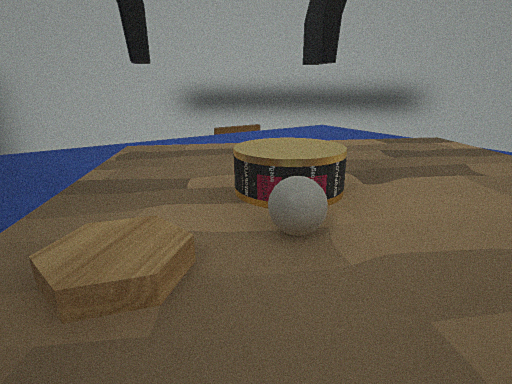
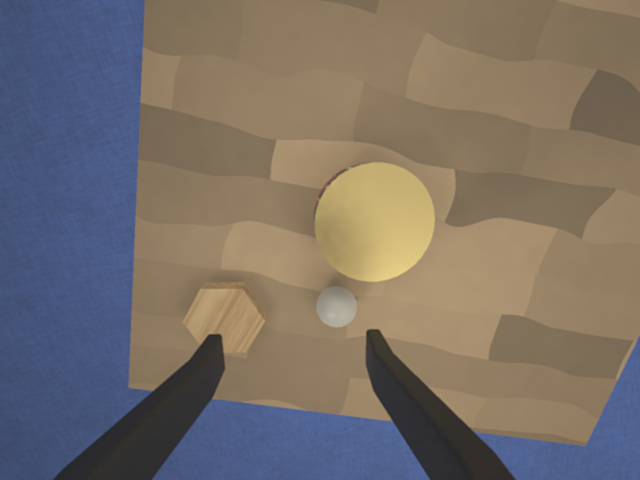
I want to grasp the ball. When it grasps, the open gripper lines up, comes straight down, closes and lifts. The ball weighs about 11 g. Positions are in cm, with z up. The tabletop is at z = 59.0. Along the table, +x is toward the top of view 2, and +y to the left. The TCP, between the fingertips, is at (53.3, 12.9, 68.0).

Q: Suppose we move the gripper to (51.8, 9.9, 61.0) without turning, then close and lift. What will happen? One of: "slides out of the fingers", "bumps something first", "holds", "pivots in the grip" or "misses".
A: holds

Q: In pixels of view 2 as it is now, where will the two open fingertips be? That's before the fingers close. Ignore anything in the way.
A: (286, 314) and (385, 312)

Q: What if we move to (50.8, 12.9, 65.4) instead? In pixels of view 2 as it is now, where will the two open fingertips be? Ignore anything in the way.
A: (237, 362) and (357, 358)

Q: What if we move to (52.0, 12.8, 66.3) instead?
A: (235, 354) and (362, 350)

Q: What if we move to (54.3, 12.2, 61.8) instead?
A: (255, 290) and (360, 287)

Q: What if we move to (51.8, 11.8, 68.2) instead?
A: (245, 377) and (385, 372)
